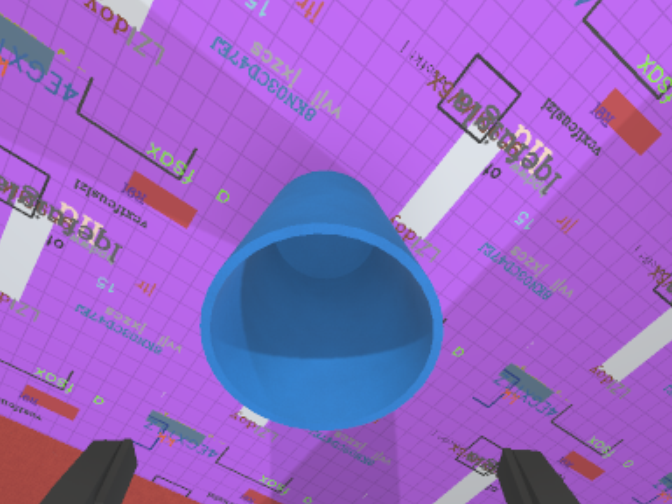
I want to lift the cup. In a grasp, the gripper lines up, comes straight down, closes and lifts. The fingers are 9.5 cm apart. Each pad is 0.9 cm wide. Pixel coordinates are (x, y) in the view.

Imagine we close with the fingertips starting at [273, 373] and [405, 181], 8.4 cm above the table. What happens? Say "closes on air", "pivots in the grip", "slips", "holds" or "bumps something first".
bumps something first
